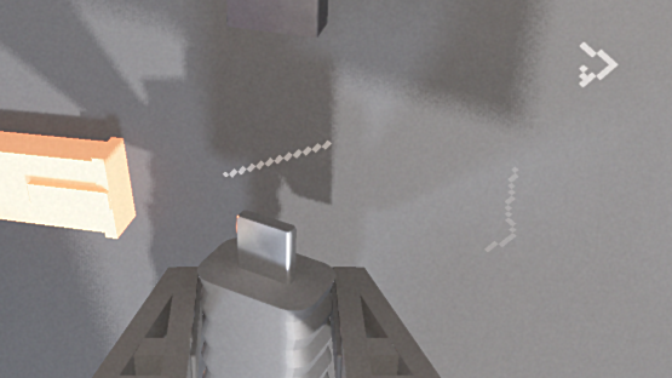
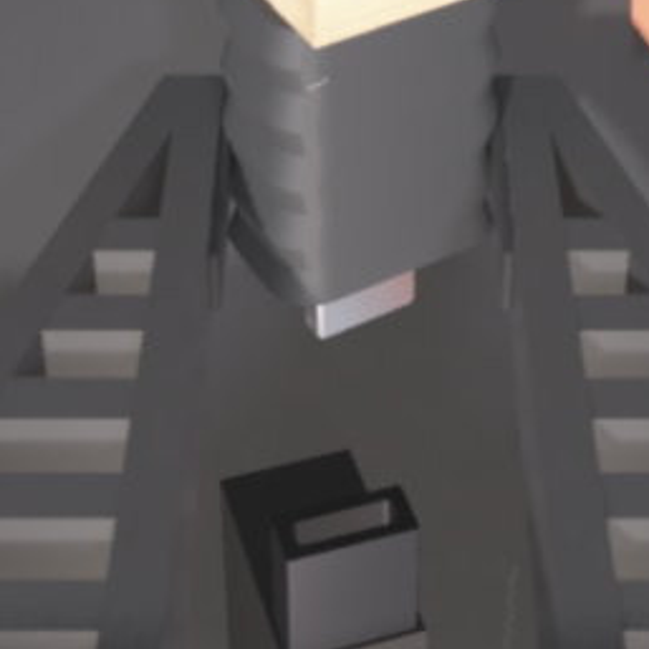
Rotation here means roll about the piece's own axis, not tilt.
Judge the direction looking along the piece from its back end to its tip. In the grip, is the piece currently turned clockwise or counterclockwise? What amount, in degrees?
Counterclockwise, 30°

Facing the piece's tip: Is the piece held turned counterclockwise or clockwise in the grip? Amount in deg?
Clockwise, 30°

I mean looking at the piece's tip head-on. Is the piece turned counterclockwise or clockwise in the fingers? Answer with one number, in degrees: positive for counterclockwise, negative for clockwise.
-30
